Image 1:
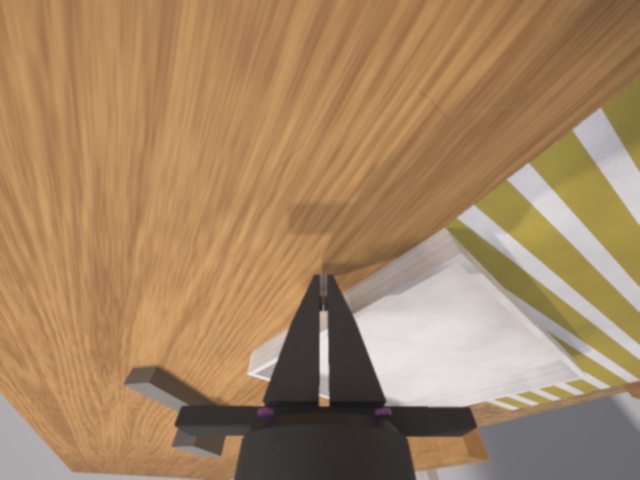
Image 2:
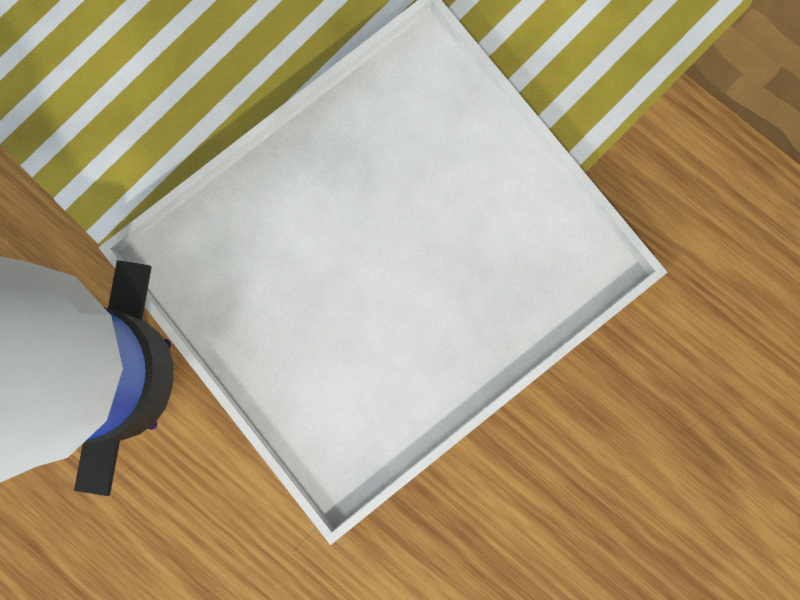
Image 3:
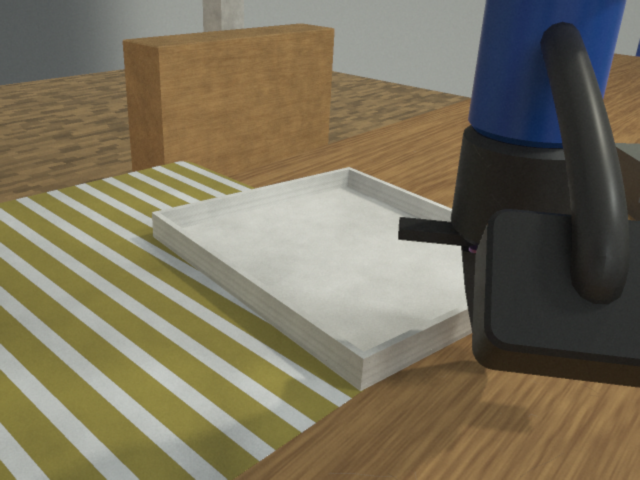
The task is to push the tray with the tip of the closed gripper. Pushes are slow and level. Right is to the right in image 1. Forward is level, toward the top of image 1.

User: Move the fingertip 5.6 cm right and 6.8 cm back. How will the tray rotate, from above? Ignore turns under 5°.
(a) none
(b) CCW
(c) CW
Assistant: a
